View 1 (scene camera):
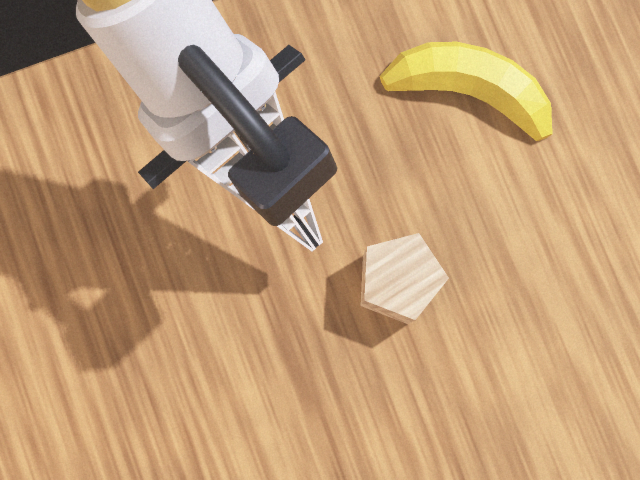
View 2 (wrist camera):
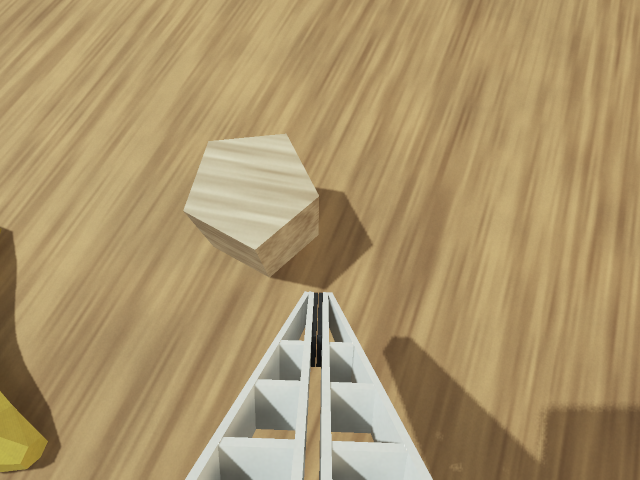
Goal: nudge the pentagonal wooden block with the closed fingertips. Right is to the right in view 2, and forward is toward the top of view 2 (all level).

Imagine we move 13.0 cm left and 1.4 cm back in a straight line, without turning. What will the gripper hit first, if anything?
Nothing
